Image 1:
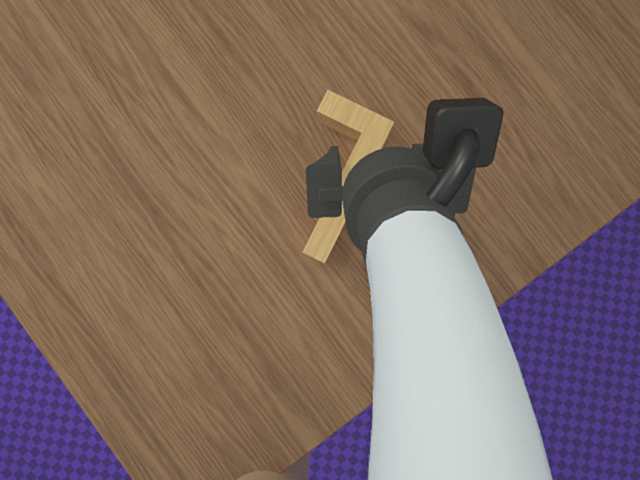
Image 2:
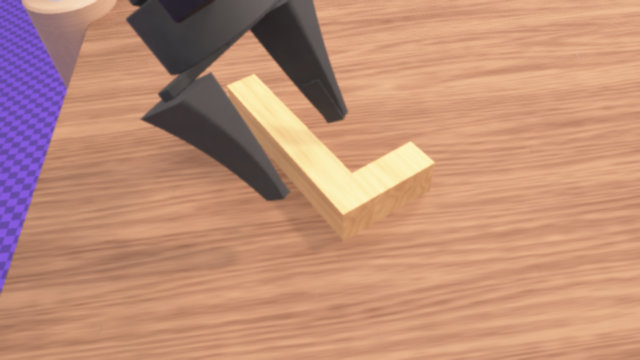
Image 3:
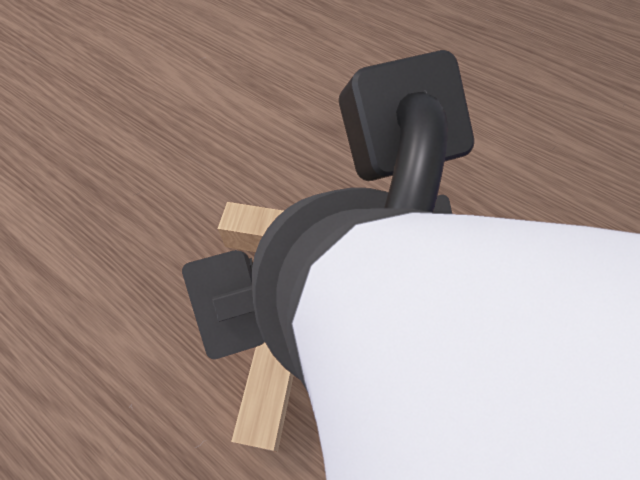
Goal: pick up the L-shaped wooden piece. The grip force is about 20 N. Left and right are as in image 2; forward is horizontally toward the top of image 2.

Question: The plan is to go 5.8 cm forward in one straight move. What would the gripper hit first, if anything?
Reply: Nothing
